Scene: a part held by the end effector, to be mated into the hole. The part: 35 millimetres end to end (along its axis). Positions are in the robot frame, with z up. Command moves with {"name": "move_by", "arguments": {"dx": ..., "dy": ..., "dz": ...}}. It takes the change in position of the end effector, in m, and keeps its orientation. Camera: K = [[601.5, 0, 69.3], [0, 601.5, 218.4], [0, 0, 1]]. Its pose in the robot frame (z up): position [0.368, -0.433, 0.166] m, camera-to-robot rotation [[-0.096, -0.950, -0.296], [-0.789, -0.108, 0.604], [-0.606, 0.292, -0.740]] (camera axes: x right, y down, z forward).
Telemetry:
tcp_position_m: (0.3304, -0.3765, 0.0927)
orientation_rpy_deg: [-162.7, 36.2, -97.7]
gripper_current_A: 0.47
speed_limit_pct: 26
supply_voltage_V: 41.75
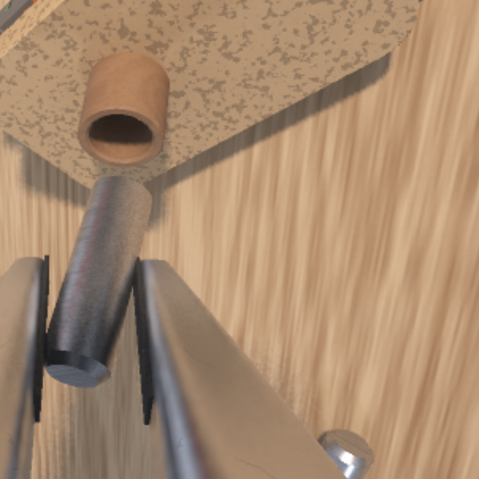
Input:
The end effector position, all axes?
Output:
(0.3304, -0.3765, 0.0927)
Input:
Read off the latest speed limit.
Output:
26%
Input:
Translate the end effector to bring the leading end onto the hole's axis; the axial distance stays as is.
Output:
{"name": "move_by", "arguments": {"dx": -0.0009, "dy": 0.0024, "dz": 0.0003}}
